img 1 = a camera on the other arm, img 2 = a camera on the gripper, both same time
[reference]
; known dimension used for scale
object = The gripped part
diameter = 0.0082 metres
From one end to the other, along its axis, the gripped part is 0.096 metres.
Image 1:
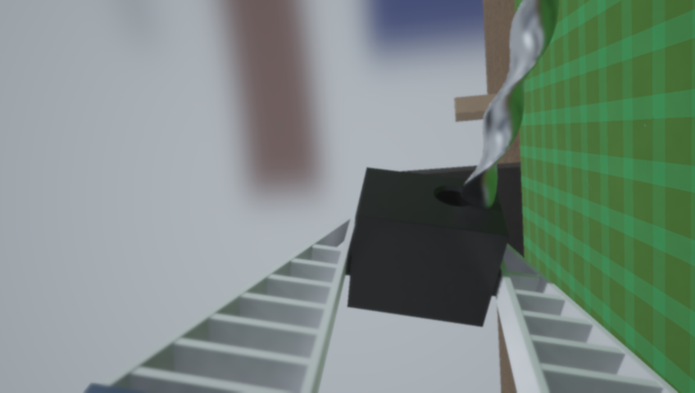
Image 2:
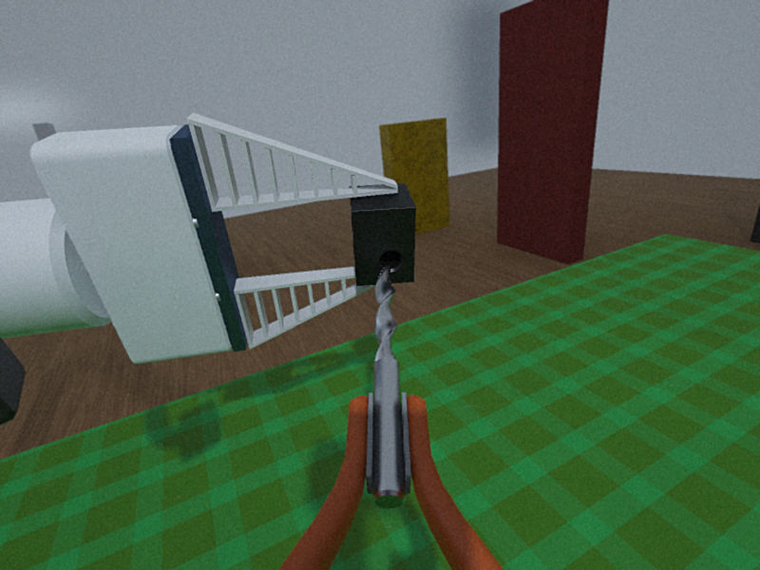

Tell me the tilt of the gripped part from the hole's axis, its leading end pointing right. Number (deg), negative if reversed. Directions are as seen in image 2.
6.1

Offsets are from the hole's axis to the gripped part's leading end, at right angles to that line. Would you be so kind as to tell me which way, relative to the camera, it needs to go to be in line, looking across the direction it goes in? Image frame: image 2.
Toward the camera

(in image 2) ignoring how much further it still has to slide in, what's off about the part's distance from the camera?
it's too far
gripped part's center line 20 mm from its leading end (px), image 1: (498, 130)
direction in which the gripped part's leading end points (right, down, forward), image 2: [0.00, -0.59, 0.81]
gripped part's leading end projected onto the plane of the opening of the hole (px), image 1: (475, 202)
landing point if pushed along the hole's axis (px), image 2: (385, 271)

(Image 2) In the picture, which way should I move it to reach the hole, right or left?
right

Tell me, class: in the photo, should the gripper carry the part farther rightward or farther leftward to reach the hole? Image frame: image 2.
It should carry it farther rightward.
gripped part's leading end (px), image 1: (475, 201)

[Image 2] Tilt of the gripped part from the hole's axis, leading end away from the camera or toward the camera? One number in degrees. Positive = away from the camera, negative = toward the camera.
-1.9
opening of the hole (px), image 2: (390, 261)
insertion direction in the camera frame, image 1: [-0.07, 0.86, 0.50]
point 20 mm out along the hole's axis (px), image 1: (469, 121)
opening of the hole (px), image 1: (454, 195)
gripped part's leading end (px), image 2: (385, 272)
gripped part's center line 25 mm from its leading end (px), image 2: (385, 309)
